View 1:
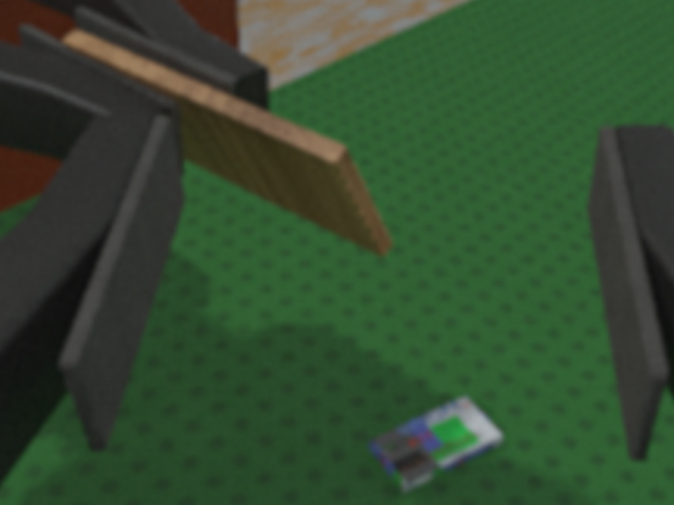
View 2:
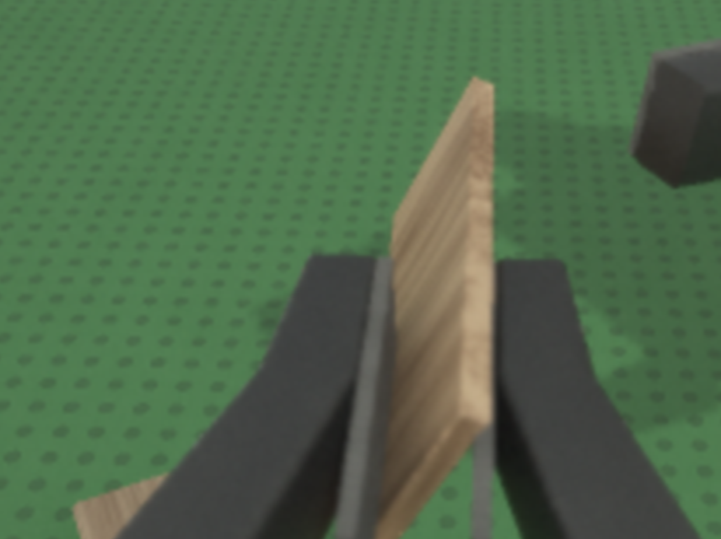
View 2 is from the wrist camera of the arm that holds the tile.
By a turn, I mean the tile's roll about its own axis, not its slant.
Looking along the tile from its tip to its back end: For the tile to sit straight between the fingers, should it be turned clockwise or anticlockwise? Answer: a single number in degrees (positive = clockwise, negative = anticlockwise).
27
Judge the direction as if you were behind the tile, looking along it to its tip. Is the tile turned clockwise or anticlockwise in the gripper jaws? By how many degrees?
clockwise, 27°
